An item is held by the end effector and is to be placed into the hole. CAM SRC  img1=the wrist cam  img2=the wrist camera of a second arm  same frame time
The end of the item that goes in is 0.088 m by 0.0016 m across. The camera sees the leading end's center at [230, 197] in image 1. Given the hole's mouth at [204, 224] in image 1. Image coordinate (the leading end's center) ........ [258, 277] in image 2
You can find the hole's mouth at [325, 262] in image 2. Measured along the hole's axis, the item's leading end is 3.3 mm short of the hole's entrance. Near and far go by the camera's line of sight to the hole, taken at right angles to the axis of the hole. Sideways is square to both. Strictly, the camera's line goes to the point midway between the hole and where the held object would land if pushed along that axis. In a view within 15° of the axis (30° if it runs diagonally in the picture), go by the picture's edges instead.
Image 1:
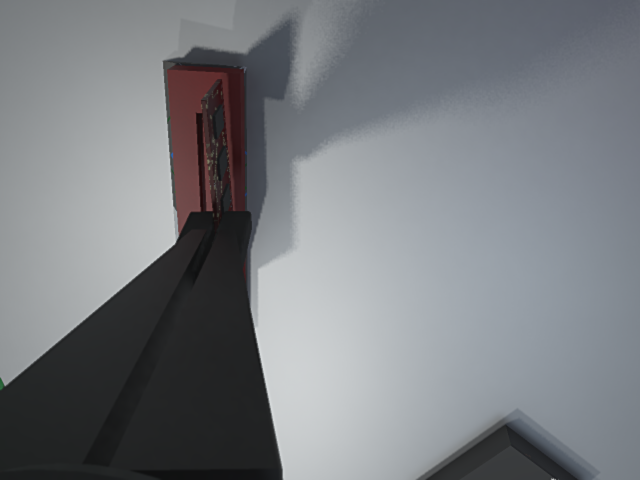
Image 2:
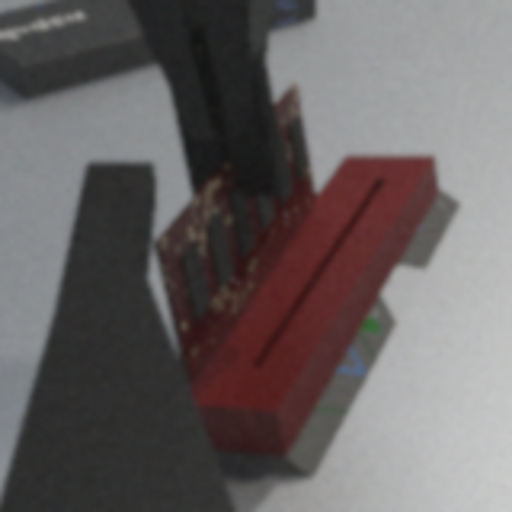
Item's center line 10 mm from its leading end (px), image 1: [226, 208]
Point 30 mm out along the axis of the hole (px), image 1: [188, 260]
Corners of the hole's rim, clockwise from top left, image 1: [195, 116], [202, 116], [211, 315], [205, 315]
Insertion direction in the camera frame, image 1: [-0.01, -0.44, 0.90]
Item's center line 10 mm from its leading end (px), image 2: [251, 238]
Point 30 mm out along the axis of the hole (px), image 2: [304, 145]
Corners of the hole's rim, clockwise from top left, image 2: [375, 182], [383, 182], [263, 363], [252, 363]
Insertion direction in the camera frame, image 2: [0.18, 0.88, 0.43]
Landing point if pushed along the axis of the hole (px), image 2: [261, 290]
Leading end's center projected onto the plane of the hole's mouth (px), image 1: [231, 194]

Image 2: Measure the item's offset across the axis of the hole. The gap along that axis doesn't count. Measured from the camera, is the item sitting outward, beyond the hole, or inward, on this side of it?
Inward

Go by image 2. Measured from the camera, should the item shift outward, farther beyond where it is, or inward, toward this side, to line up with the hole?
Outward

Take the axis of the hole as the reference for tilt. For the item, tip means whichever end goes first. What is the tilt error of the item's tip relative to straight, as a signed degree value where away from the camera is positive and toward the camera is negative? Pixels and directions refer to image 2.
-2°

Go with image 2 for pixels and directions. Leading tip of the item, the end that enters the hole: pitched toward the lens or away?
Toward the lens

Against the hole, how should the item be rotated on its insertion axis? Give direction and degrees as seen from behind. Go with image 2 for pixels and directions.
Clockwise 3°

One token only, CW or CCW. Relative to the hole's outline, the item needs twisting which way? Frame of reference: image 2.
CW

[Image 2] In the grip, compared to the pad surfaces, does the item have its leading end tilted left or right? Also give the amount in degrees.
0°

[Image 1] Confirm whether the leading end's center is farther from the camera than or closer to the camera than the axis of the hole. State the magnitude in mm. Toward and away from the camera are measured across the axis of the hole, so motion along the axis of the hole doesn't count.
16.7 mm closer

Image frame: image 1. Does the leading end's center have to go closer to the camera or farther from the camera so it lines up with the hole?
Farther
